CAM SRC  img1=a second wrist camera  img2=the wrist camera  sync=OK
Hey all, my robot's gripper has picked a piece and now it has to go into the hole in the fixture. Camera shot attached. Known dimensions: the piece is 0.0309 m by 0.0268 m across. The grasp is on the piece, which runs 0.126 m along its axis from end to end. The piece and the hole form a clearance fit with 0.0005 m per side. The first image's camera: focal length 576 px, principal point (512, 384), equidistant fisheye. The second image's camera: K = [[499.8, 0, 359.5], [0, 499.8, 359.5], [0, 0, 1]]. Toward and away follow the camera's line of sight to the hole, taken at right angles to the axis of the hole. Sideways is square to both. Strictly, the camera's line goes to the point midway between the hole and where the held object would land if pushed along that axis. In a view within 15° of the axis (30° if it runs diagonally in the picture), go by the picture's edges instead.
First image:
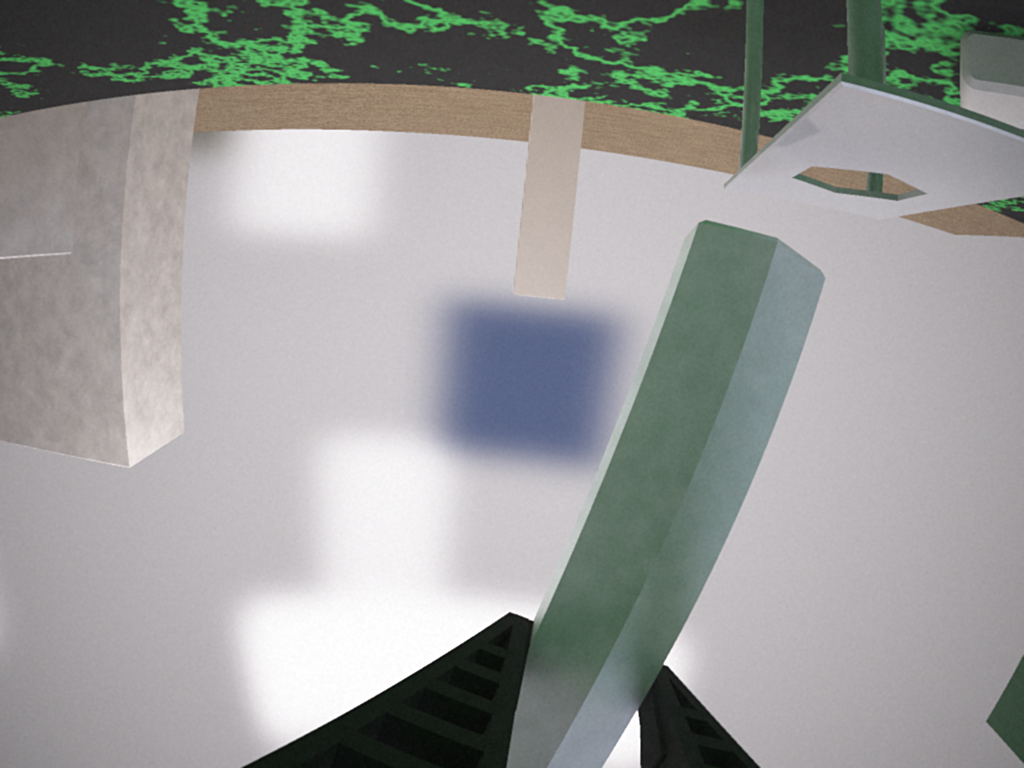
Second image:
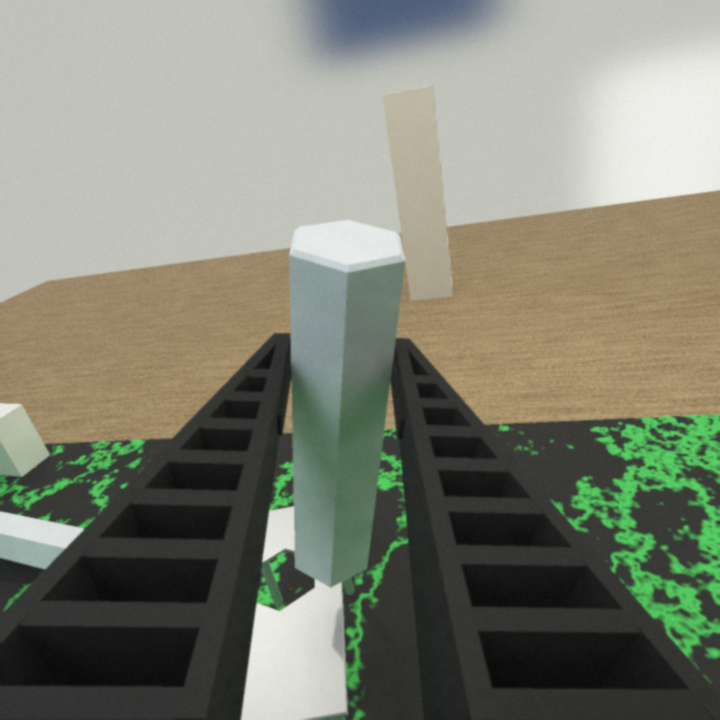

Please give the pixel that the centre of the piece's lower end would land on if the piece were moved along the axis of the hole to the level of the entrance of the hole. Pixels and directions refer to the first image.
(763, 155)
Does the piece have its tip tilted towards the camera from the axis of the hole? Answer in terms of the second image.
No
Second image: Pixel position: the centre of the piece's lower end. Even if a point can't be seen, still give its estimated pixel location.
(331, 551)
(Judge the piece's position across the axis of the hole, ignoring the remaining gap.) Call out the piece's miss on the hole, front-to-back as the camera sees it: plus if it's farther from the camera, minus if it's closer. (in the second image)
-15.7 mm
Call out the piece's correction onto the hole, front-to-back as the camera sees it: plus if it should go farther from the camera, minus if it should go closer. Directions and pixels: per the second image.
+15.7 mm
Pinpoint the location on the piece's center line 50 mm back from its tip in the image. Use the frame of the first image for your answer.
(666, 486)
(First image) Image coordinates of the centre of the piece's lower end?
(754, 250)
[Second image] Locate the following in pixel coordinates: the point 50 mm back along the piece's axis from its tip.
(336, 461)
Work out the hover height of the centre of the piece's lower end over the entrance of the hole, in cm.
1.96 cm
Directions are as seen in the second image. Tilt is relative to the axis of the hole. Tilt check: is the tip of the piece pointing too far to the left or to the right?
left
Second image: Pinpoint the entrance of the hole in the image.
(282, 577)
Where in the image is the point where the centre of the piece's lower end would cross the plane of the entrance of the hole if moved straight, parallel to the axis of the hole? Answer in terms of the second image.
(341, 586)
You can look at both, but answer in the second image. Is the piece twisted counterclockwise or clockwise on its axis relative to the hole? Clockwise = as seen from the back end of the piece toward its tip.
Clockwise
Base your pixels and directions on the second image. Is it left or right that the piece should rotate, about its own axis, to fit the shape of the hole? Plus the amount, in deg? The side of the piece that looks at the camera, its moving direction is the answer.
Right, 3°
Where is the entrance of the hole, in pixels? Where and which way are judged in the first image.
(858, 184)
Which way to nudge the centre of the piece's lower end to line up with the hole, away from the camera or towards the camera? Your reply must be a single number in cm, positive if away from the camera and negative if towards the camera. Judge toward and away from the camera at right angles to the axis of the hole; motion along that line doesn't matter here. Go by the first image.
1.62
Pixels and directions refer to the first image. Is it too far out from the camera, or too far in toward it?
Too far in toward the camera, 16.2 mm.
